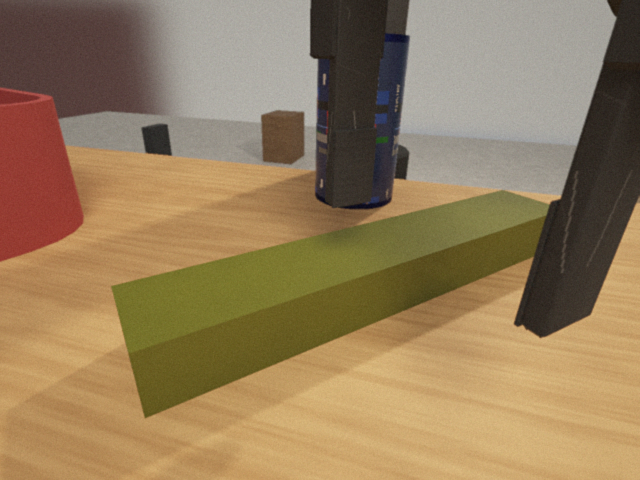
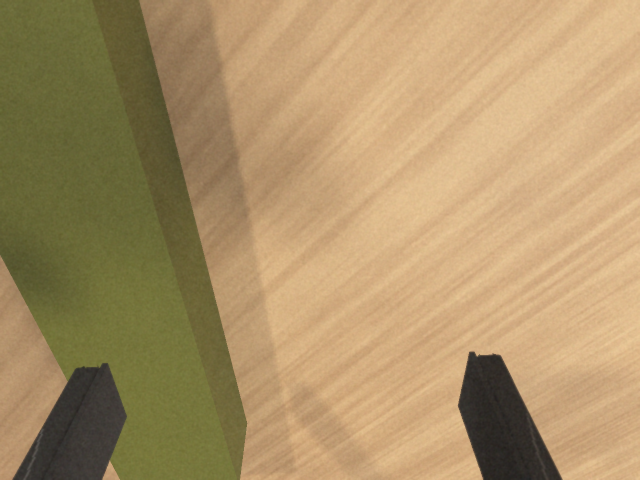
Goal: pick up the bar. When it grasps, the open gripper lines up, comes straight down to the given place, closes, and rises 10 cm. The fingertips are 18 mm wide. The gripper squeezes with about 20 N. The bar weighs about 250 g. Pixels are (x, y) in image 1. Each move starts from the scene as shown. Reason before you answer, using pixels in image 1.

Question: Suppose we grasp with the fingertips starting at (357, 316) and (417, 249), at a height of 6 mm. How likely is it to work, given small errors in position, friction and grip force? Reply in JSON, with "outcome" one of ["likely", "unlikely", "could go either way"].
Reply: Way in: a finger hits the bar at (409, 213).
Answer: {"outcome": "unlikely"}

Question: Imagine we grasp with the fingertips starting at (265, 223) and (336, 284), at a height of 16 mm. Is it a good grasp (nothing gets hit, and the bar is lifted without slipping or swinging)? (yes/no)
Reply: Way in: a finger hits the bar at (355, 259).
Answer: no

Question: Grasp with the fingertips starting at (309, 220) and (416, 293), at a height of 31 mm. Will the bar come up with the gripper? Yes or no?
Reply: Way in: clear.
Between the pads: nothing. They close 3 mm short of it.
Answer: No

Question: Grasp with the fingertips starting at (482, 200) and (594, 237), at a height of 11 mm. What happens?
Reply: Way in: clear.
Between the pads: nothing. They close 3 mm to the side of it.
Answer: The fingers miss it, and close on air.

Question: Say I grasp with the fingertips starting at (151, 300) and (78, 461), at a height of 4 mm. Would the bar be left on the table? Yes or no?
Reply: Way in: clear.
The fingers overlap it by 23 mm from their tips.
They meet a corner or a slope.
That's too steep for friction to hold.
Answer: Yes
